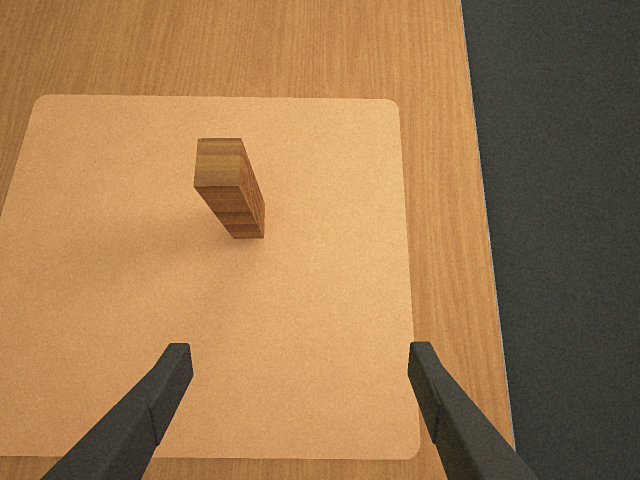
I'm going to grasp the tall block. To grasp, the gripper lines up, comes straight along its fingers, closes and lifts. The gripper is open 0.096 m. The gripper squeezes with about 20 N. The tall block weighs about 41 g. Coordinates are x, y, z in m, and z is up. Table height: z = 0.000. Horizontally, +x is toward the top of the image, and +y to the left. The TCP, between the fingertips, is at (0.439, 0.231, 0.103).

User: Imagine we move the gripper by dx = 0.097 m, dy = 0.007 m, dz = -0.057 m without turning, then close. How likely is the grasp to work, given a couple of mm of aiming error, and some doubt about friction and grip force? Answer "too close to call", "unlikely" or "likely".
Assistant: unlikely

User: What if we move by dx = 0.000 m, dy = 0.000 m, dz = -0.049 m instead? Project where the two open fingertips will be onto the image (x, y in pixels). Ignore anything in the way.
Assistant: (220, 356) and (387, 355)
